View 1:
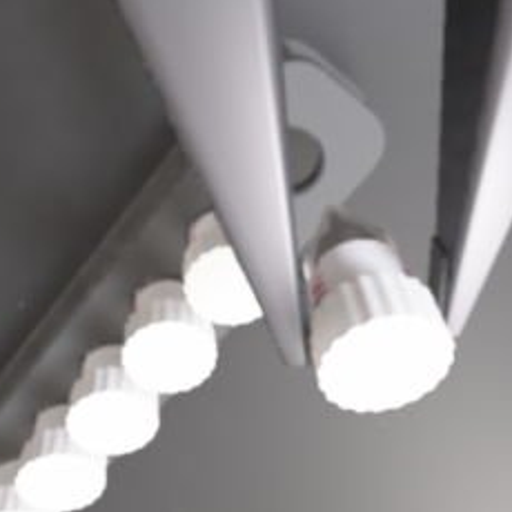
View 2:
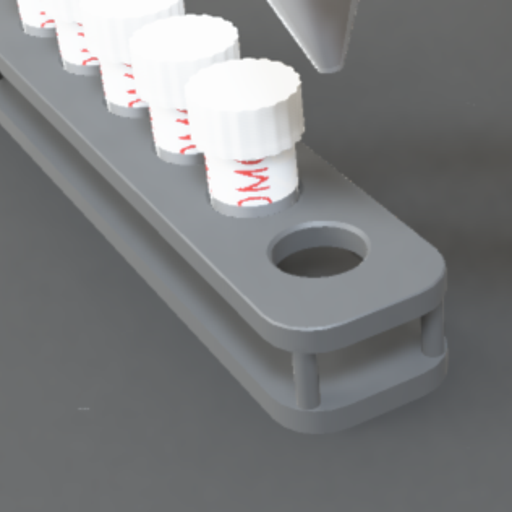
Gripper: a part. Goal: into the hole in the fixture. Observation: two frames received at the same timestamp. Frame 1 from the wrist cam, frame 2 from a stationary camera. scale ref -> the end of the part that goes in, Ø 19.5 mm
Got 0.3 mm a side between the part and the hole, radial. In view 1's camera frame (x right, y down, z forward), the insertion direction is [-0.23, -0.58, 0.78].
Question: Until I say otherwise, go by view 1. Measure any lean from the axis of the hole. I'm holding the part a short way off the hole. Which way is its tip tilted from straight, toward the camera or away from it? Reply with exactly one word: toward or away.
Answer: toward

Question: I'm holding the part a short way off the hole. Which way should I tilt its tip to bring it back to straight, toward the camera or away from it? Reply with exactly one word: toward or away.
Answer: away

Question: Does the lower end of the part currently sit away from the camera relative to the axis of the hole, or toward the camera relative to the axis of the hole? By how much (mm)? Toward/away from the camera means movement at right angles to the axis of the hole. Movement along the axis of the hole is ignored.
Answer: toward, 5 mm

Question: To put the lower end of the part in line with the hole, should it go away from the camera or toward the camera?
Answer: away
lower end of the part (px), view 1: (333, 213)
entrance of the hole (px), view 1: (286, 163)
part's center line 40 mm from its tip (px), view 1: (377, 339)
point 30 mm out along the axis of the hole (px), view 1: (304, 214)
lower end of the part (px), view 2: (330, 67)
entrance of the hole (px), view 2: (318, 248)
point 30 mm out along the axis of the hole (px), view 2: (308, 119)
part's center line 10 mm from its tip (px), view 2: (320, 17)
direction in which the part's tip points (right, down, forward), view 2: [0.16, 0.79, 0.59]
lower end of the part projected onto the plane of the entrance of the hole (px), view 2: (344, 263)
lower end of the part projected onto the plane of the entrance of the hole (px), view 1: (301, 138)
